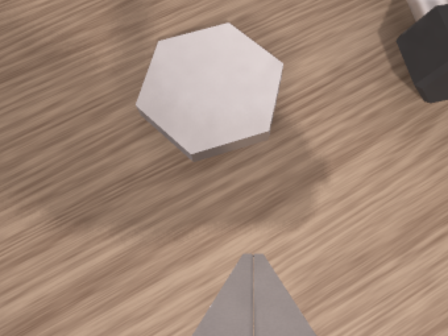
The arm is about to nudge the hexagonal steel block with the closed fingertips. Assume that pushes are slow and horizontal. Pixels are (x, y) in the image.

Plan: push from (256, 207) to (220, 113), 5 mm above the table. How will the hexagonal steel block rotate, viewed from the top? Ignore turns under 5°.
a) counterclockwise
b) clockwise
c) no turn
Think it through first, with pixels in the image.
In the image, it goes mostly up.
The center of mass is at (212, 89).
The push's line passes through the center of mass.
Pushing up, through the center of mass, slides it with almost no turn.
Answer: c
